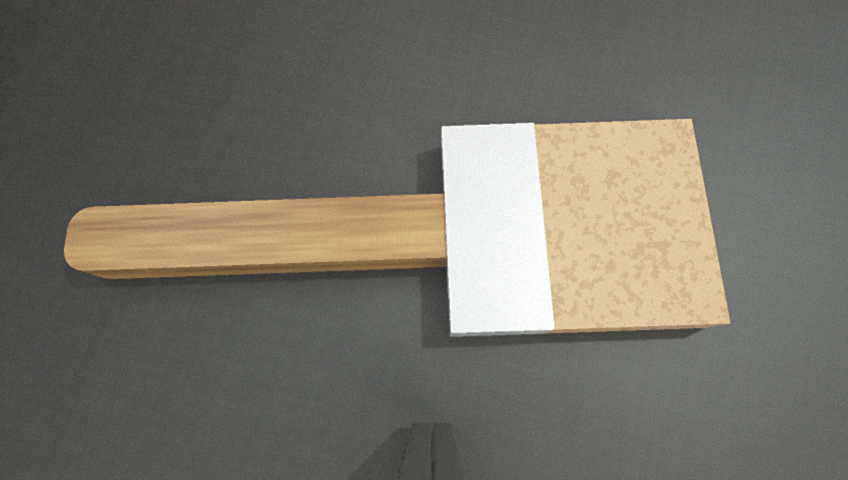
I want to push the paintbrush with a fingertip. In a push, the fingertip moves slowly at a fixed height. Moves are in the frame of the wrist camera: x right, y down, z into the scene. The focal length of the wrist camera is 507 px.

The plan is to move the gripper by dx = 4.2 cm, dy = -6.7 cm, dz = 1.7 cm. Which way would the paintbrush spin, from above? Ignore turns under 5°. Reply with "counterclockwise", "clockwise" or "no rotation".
counterclockwise
